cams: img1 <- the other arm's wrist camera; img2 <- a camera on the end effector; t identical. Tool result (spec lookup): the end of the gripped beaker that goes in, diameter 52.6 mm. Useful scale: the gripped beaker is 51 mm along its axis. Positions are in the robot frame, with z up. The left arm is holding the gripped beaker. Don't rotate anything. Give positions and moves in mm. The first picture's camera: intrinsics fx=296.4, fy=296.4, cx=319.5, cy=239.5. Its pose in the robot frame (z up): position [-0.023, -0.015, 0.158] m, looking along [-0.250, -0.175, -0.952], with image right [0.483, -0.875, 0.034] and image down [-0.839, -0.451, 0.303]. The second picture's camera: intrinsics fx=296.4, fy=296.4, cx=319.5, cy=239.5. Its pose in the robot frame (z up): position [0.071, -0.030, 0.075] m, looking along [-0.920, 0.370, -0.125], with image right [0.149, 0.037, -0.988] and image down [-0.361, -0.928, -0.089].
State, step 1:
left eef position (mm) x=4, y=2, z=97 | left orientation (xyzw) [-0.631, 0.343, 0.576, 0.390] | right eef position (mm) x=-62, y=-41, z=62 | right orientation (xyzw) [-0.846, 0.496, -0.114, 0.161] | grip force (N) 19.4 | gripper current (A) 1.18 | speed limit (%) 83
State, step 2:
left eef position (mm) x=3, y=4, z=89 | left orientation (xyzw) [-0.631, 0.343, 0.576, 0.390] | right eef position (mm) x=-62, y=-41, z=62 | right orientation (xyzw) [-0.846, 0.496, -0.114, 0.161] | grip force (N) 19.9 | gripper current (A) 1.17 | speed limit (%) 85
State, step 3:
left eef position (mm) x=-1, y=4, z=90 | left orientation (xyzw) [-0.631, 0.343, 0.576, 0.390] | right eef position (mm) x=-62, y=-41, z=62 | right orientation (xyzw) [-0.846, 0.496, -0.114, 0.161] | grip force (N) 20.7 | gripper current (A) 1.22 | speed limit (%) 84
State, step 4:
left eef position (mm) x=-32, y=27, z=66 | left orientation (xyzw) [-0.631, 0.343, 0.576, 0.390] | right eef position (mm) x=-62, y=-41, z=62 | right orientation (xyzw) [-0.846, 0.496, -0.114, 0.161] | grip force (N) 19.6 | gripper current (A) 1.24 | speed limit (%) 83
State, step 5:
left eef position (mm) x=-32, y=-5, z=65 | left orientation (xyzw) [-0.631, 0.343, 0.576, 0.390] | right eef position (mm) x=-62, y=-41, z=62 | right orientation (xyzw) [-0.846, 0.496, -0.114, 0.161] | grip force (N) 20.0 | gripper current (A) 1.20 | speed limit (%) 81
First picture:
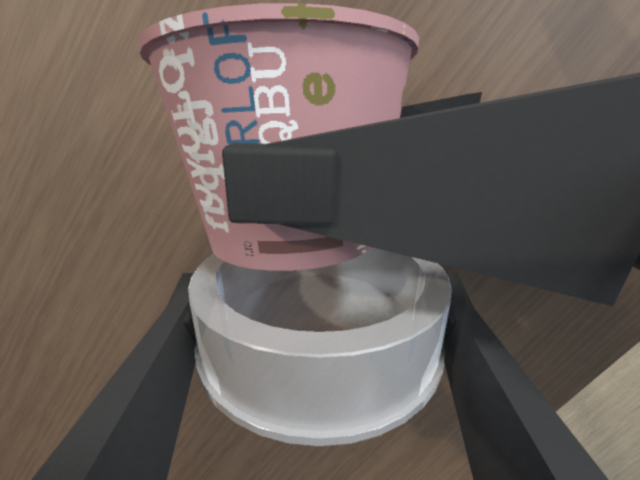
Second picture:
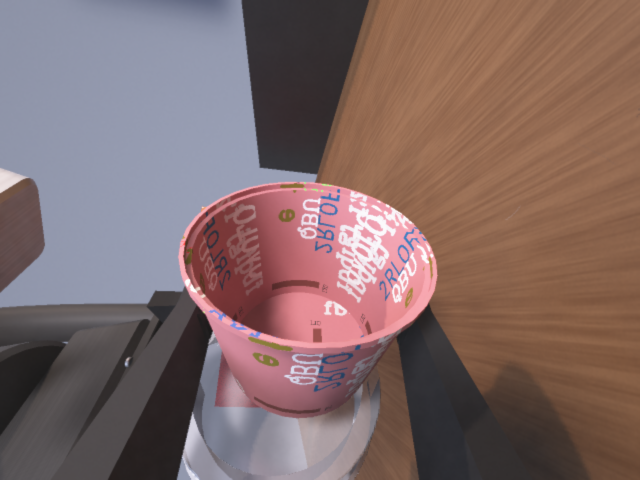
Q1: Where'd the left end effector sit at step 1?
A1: x=4, y=2, z=97

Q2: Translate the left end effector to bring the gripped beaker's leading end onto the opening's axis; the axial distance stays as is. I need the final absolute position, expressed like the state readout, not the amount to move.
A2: x=-29, y=-12, z=72

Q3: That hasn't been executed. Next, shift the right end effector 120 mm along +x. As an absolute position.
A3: x=58, y=-41, z=62
